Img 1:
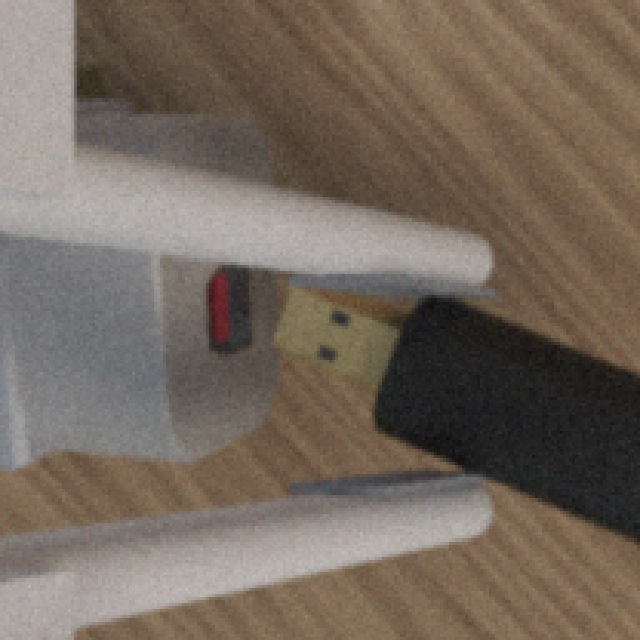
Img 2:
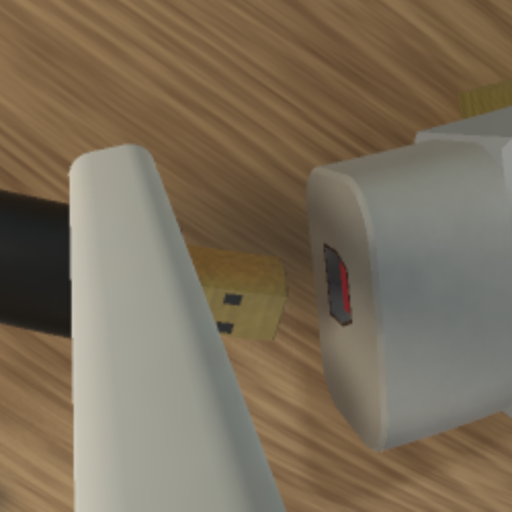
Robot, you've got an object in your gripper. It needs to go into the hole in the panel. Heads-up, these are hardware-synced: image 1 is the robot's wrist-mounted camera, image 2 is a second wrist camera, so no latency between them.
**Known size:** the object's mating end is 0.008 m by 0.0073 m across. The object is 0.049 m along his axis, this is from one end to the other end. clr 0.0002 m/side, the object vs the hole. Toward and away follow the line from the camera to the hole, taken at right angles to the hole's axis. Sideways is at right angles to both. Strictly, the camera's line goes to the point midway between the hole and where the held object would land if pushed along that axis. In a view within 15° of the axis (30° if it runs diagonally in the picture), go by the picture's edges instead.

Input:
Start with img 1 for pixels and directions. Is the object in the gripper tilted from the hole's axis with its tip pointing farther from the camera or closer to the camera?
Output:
closer
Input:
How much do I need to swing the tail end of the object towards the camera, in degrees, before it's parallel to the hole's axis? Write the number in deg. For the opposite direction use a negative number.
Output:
5
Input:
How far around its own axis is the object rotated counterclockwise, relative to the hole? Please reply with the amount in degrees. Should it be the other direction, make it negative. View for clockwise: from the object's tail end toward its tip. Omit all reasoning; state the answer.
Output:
-14
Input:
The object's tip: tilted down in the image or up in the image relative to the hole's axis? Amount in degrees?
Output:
up, 18 degrees
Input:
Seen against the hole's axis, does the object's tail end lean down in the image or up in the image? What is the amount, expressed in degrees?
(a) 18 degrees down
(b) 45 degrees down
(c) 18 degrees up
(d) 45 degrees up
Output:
a
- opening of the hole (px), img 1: [229, 308]
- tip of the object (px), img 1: [293, 314]
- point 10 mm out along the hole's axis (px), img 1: [323, 314]
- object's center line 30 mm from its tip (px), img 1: [580, 434]
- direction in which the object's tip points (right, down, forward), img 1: [-0.91, -0.38, 0.17]
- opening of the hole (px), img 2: [338, 287]
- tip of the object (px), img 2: [276, 303]
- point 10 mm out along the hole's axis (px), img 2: [250, 306]
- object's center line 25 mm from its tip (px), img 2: [48, 267]
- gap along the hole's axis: 7 mm
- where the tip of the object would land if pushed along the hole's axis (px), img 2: [339, 289]
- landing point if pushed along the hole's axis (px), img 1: [225, 309]
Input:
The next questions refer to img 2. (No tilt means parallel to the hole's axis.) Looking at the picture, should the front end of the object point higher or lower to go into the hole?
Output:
higher
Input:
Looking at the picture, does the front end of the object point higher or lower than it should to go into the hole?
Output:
lower
